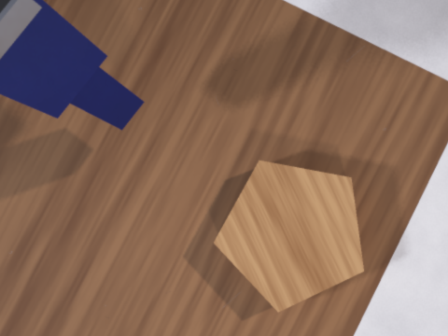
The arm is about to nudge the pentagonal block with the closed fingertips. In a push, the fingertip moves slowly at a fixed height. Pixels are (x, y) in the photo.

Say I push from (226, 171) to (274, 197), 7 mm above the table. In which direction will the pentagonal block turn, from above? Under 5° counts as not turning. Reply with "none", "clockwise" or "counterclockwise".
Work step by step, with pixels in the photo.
In the photo, it goes mostly right.
The center of mass is at (293, 231).
The push's line passes above the center of mass.
Pushing right, above the center of mass, turns it clockwise.
Answer: clockwise
